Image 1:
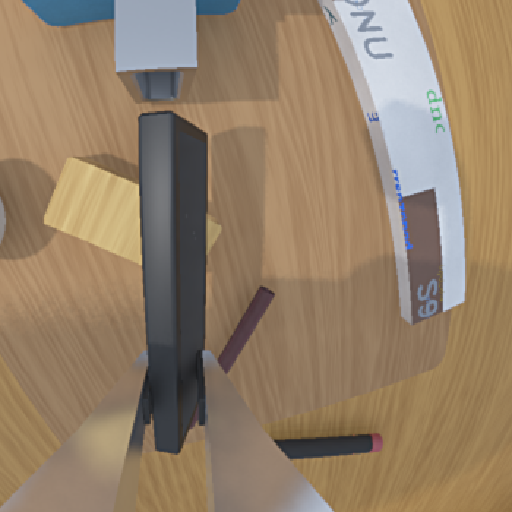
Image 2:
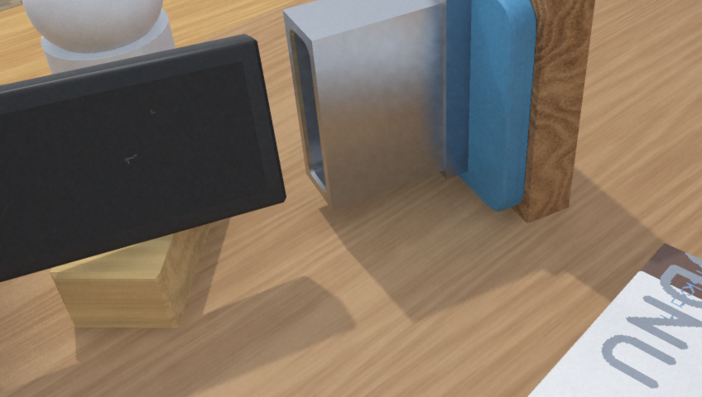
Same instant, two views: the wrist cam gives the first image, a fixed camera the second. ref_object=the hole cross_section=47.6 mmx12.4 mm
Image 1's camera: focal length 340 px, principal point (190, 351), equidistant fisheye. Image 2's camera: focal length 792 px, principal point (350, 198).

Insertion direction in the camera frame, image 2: [0.90, -0.32, 0.28]
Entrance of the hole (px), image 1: (159, 89)
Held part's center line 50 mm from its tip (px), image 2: (74, 167)
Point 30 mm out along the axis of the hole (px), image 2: (206, 147)
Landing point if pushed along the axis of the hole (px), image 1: (178, 84)
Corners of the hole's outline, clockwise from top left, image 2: (289, 29), (307, 48), (325, 192), (309, 170)
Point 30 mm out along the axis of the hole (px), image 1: (162, 174)
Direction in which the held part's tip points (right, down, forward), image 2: [0.92, -0.26, 0.30]
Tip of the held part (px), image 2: (268, 119)
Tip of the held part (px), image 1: (179, 123)
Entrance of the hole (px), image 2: (308, 114)

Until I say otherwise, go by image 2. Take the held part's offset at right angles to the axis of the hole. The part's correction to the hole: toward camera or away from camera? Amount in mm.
Away from camera, 9 mm.

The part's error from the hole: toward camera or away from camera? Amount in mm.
Toward camera, 9 mm.

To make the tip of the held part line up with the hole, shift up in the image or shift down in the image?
Down

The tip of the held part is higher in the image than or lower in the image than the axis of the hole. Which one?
Higher
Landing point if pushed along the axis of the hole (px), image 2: (314, 104)
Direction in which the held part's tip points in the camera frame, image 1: [0.00, -0.88, -0.48]

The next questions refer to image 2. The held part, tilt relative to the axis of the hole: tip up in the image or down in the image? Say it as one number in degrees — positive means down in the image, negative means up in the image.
3.5

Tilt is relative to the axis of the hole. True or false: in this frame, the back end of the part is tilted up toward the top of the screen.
True

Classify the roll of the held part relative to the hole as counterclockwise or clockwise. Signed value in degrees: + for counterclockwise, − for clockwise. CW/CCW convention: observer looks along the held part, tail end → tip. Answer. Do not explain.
17.0
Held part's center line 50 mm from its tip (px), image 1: (180, 273)

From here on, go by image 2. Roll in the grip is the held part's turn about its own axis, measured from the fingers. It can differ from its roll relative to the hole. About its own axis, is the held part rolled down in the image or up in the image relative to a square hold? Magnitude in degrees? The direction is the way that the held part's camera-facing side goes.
Up, 13.8 degrees
